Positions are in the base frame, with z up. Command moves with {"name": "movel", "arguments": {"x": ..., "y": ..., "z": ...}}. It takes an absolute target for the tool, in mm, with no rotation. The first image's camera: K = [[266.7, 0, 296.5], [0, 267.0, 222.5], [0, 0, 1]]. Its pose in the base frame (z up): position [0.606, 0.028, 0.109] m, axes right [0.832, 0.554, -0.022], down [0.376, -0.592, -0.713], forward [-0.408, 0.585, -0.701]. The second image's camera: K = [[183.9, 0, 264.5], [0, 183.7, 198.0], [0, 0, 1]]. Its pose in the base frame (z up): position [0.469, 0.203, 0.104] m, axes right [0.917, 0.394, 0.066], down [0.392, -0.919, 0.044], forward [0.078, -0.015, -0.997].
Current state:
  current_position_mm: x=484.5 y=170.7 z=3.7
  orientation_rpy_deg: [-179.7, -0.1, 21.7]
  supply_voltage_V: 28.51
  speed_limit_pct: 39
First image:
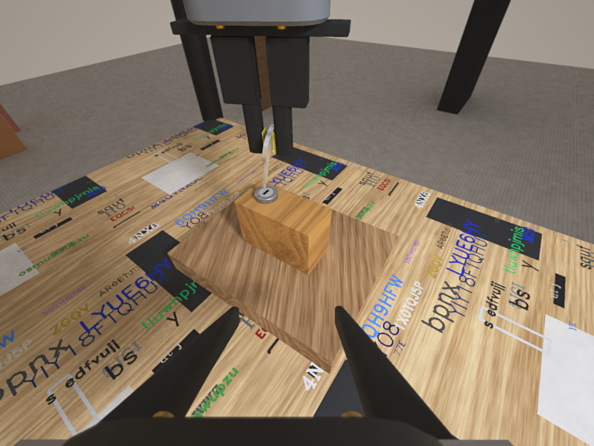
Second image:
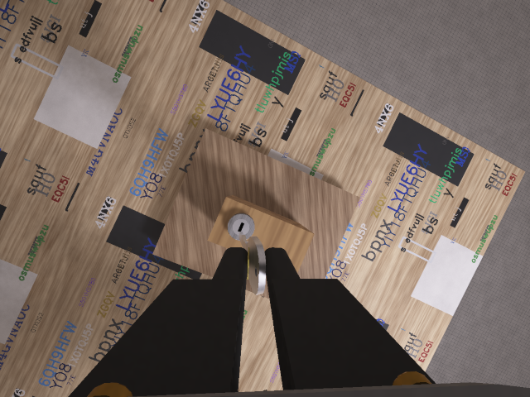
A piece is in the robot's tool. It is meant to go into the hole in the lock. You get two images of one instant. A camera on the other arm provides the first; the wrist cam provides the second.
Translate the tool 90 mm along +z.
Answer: {"name": "movel", "arguments": {"x": 484.5, "y": 170.7, "z": 93.7}}
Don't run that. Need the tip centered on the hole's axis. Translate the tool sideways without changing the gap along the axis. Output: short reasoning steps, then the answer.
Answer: Now at x=484.5 y=170.7 z=3.7
Move by x=-0.9 y=2.4 z=0.0
x: 484.5 - 0.9 = 483.6
y: 170.7 + 2.4 = 173.1
z: 3.7 + 0.0 = 3.7
So: {"name": "movel", "arguments": {"x": 483.6, "y": 173.1, "z": 3.7}}
